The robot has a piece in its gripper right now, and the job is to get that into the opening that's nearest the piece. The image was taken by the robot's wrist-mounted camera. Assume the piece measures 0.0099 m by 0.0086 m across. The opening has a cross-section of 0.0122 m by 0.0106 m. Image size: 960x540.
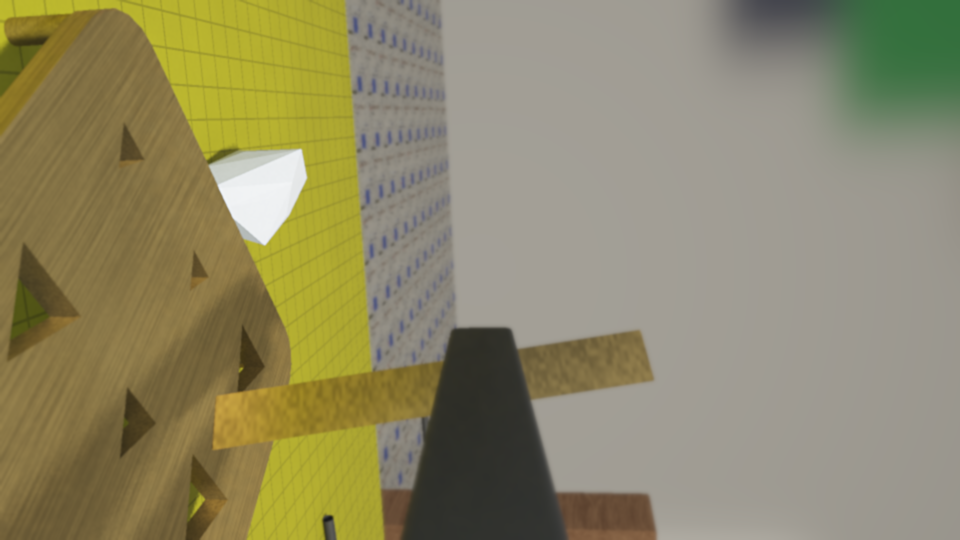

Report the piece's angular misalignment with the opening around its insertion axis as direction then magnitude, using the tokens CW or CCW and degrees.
CW 21
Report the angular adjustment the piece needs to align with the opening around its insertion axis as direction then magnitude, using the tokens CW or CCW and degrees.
CCW 21
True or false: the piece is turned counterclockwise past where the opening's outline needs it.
False
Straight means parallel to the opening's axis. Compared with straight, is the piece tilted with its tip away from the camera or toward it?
It's tilted with its tip toward the camera.
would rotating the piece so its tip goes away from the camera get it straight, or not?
yes
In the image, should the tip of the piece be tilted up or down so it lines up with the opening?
up
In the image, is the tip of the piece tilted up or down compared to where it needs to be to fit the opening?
down
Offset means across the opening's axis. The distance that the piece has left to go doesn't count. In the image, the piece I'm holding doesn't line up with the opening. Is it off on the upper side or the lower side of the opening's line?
lower
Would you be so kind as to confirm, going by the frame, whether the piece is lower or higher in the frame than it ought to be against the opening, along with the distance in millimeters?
Lower, 1 mm
